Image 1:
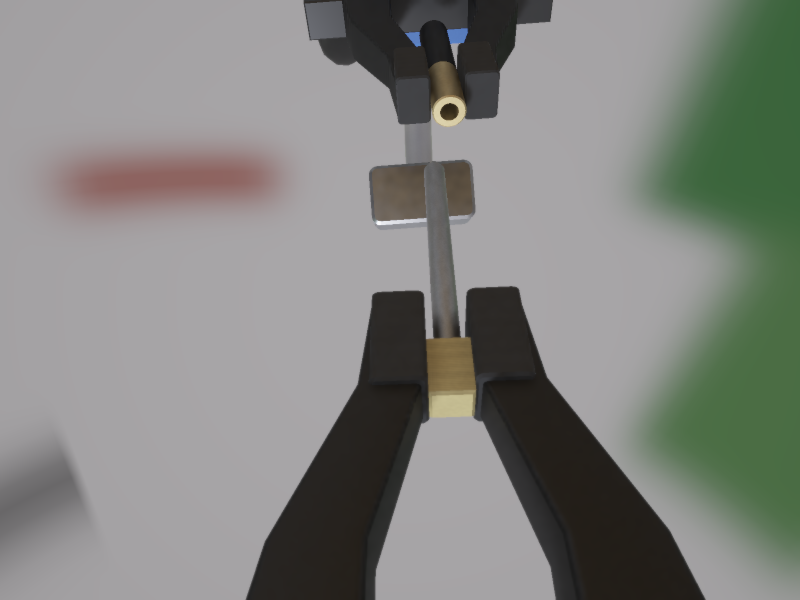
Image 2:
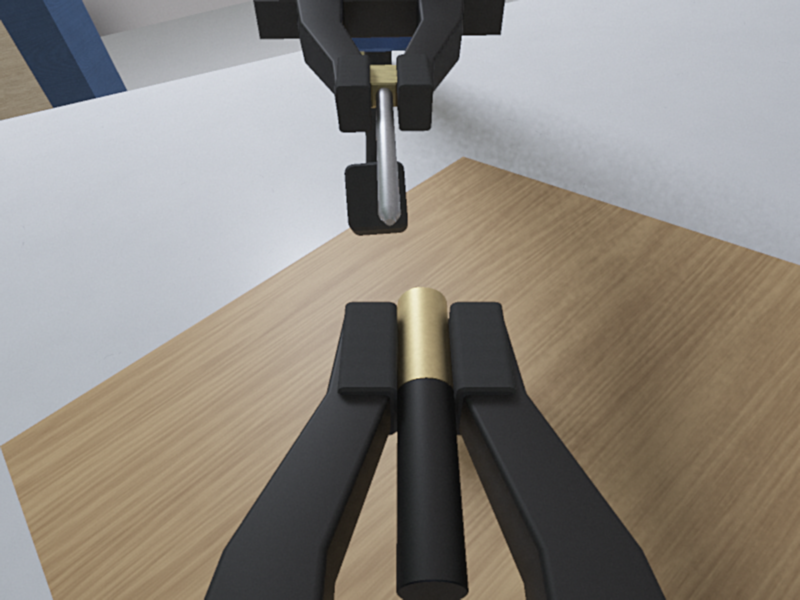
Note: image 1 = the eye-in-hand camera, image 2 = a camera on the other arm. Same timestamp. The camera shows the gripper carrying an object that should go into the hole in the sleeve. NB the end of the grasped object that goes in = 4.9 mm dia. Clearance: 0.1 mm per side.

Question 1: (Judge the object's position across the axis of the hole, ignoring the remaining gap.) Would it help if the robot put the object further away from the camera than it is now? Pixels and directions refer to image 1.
Yes
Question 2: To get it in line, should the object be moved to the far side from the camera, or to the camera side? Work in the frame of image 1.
To the far side from the camera, 1.5 mm.
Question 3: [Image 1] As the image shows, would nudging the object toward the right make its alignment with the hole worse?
No
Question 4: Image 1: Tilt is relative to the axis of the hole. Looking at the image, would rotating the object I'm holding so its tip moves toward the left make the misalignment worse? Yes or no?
No
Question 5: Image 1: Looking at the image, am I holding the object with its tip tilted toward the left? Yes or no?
No
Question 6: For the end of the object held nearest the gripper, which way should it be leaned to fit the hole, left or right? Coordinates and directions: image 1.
right
